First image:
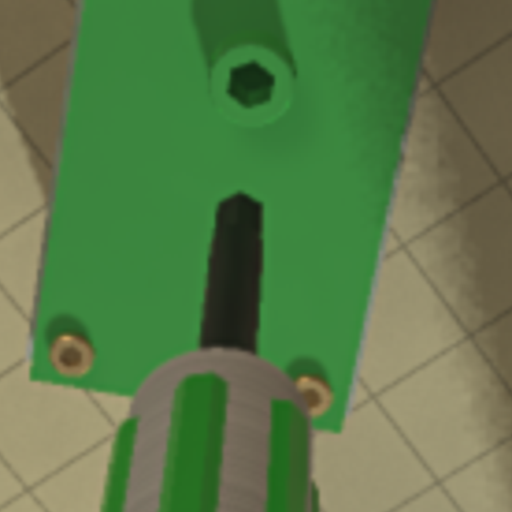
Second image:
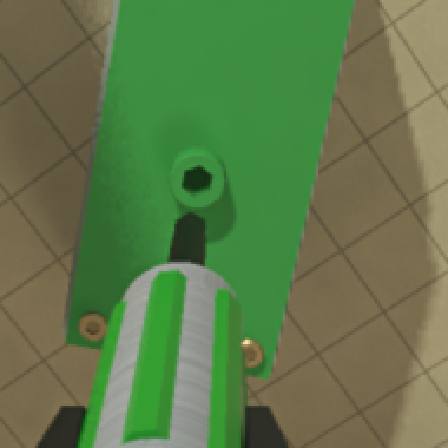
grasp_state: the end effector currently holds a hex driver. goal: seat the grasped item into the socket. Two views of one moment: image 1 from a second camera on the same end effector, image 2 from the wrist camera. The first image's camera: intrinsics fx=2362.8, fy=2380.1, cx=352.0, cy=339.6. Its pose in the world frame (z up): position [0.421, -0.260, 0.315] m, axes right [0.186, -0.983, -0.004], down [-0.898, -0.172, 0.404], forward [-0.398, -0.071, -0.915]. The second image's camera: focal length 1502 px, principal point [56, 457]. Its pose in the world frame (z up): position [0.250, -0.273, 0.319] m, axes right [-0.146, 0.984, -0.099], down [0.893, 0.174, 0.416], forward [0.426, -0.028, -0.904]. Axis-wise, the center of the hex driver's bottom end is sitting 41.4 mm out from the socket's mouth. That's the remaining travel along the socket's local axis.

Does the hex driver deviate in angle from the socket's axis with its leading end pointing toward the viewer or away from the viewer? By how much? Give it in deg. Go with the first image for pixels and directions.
1° toward
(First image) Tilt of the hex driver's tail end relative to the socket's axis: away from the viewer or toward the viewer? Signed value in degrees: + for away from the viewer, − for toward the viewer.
1
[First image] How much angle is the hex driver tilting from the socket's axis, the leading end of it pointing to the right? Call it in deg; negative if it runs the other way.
-1
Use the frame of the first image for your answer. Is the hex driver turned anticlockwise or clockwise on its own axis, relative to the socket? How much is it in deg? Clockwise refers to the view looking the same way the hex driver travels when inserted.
11° anticlockwise
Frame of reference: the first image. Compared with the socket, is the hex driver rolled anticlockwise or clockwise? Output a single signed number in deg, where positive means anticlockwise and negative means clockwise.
11
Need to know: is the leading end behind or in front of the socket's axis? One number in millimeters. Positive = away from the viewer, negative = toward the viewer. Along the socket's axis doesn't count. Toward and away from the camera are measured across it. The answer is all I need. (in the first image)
2.1
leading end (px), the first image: [240, 214]
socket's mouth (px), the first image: [250, 85]
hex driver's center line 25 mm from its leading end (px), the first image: [231, 304]
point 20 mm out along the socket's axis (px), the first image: [243, 135]
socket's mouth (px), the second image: [197, 181]
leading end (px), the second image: [190, 227]
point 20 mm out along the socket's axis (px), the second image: [195, 207]
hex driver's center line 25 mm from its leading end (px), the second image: [186, 266]
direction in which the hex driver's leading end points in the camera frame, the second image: [0.11, -0.39, 0.91]
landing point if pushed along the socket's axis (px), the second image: [194, 170]
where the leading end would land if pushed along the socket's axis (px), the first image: [255, 101]
